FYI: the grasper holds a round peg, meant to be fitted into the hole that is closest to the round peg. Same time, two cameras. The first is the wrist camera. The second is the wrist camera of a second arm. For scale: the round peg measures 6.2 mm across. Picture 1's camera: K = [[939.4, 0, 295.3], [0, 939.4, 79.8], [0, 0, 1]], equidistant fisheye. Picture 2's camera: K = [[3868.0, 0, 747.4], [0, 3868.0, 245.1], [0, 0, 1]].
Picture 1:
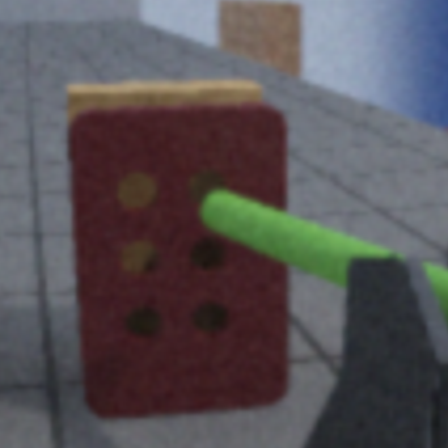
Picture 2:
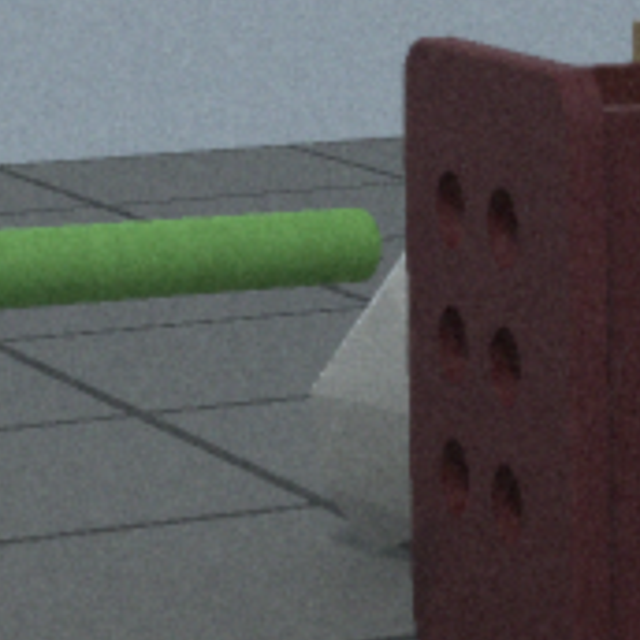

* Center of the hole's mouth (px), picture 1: (207, 189)
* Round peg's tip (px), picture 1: (218, 210)
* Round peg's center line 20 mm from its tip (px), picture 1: (277, 234)
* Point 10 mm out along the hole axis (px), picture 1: (215, 203)
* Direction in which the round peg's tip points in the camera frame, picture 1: [-0.48, -0.05, 0.87]
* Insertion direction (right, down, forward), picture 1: [-0.23, -0.11, 0.97]
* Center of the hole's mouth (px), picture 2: (503, 227)
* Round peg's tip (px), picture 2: (362, 244)
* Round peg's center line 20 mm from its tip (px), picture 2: (160, 258)
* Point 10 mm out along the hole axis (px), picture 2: (392, 235)
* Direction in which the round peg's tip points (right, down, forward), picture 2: [0.75, -0.06, 0.66]
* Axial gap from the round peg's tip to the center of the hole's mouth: 13 mm
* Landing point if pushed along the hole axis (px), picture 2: (503, 234)
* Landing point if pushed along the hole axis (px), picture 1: (207, 192)
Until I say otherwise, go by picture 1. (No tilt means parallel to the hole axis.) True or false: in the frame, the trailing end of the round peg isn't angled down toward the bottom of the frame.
True
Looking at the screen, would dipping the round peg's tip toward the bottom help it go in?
No
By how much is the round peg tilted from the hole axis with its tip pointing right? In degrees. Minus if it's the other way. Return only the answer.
-15.6
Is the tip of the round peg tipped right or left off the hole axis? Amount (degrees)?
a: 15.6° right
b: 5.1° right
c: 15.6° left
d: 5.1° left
c
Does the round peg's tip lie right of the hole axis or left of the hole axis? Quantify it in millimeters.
0 mm
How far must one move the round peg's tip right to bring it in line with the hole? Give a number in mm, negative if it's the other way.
0
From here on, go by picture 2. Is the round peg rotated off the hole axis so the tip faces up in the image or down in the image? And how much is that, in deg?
0.3° down
